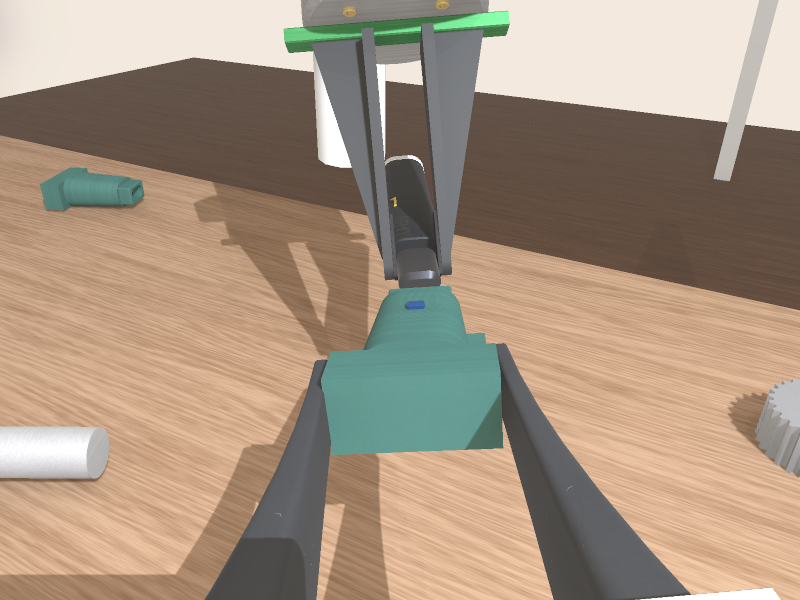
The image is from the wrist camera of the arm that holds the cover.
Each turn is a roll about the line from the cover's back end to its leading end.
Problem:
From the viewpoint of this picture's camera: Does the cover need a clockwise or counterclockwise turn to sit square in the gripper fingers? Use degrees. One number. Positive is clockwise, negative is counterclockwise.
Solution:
0
